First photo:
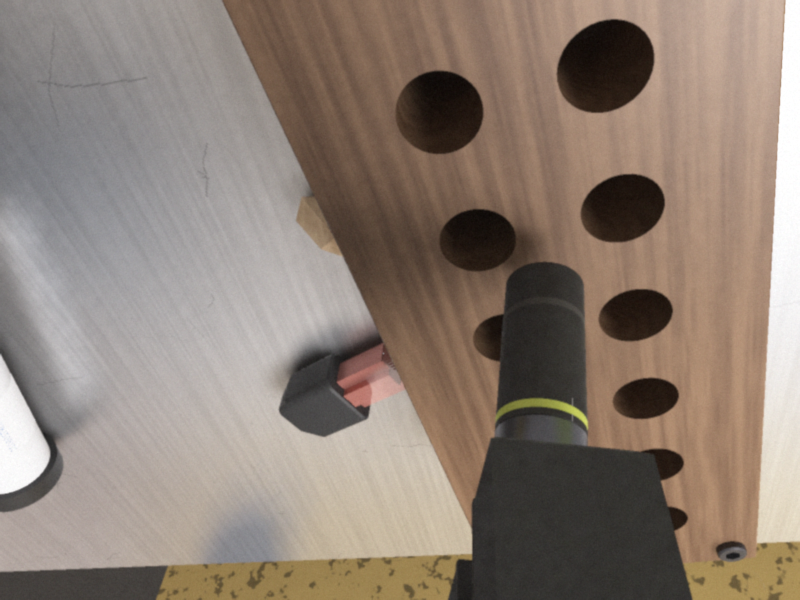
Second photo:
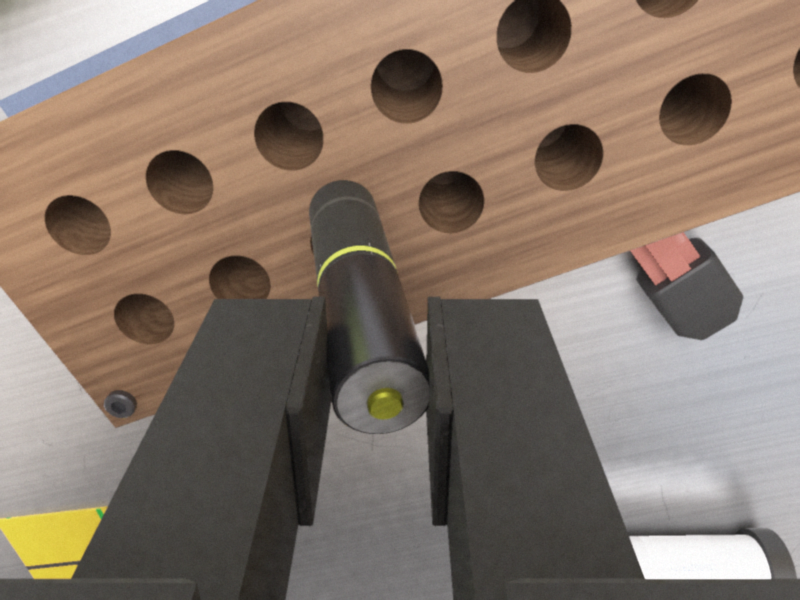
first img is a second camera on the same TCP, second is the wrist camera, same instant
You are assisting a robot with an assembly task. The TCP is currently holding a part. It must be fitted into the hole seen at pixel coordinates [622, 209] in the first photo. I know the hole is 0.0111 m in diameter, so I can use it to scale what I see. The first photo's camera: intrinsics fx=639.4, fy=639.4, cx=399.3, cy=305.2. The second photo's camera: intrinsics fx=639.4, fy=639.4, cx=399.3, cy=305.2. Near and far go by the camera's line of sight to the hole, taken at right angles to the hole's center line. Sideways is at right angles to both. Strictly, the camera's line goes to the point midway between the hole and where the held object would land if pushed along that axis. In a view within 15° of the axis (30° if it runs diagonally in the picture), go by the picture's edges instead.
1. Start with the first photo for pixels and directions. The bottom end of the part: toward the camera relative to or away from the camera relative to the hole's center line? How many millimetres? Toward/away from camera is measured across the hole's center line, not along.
4 mm away
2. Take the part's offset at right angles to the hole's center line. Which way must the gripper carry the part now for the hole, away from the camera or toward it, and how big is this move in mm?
Toward the camera, 4 mm.
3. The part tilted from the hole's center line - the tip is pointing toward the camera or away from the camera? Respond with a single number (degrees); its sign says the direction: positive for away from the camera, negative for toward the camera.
-7
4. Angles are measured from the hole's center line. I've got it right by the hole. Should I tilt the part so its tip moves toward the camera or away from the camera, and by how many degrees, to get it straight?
Tip away from the camera, 7°
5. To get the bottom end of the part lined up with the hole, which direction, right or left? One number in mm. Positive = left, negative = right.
-12
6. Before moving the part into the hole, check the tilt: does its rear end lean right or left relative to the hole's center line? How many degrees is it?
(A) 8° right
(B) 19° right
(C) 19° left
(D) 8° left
D
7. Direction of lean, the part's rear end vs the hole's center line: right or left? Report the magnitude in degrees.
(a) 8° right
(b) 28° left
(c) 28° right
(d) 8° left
d
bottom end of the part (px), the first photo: (544, 286)
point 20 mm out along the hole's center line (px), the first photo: (655, 305)
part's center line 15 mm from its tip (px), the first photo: (542, 377)
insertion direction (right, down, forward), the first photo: [0.07, -0.66, 0.75]
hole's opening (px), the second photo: (288, 136)
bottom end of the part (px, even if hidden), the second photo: (342, 210)
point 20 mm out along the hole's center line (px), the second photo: (266, 177)
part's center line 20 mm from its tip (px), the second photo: (357, 276)
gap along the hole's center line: 7 mm
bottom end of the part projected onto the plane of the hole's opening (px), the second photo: (345, 193)
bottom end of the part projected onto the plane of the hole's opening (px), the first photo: (539, 253)
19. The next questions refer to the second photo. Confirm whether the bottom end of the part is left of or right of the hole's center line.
right
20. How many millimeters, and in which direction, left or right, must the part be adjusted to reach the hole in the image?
12 mm, left
